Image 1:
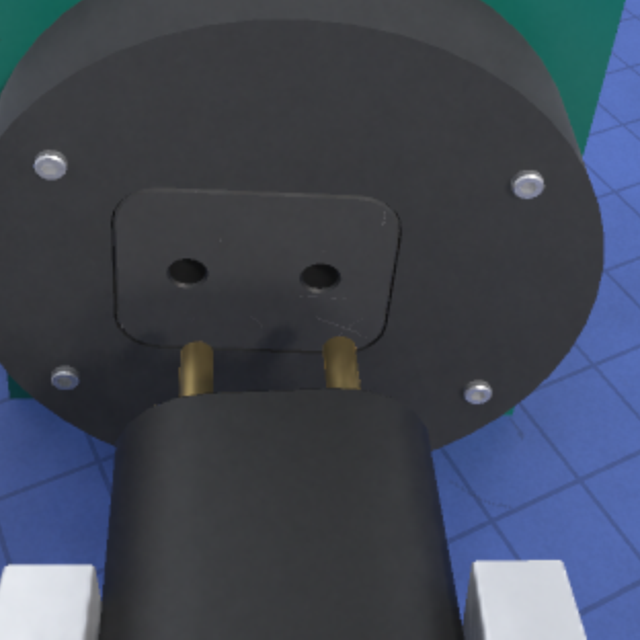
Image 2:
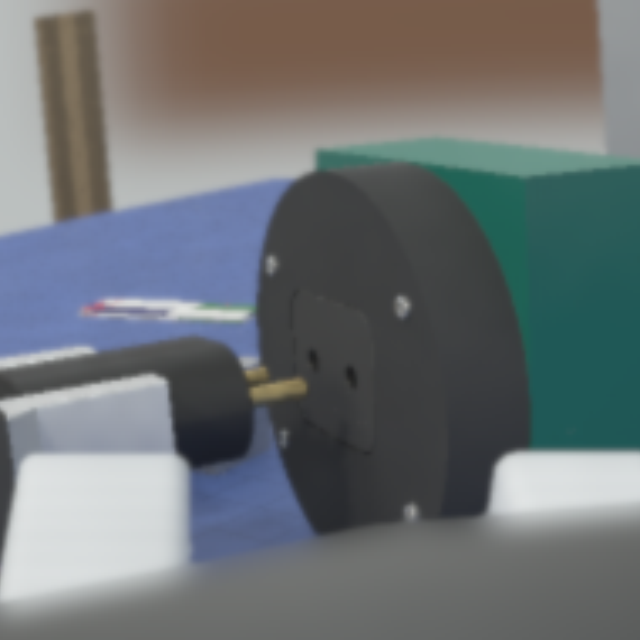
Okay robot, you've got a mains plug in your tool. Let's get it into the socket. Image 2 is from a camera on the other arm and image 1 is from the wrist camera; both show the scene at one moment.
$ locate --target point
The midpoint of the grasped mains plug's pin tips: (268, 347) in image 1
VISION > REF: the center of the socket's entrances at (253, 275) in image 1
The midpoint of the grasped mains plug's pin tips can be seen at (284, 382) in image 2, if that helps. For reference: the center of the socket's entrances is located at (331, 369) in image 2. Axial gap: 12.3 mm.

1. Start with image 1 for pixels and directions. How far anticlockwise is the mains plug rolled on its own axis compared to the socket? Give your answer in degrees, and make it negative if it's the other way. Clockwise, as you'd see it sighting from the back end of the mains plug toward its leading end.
3.9

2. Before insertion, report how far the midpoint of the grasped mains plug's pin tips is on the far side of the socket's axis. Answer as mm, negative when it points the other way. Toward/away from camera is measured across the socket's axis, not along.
0.5

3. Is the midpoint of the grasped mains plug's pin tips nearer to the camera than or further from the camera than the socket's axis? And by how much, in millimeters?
0.5 mm further

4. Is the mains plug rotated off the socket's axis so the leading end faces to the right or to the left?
Left

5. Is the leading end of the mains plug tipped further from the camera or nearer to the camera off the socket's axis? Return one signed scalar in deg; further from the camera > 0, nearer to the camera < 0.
-0.2
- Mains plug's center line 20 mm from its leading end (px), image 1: (273, 481)
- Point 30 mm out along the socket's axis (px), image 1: (251, 461)
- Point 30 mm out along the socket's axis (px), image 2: (205, 391)
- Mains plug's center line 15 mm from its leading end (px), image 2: (221, 394)
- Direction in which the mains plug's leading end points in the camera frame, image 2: [0.92, -0.18, 0.35]
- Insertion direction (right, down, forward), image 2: [0.93, -0.17, 0.32]
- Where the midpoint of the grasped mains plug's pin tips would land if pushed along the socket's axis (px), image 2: (335, 373)
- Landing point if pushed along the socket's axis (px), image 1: (268, 278)

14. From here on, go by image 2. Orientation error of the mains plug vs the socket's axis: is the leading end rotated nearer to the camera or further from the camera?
Further
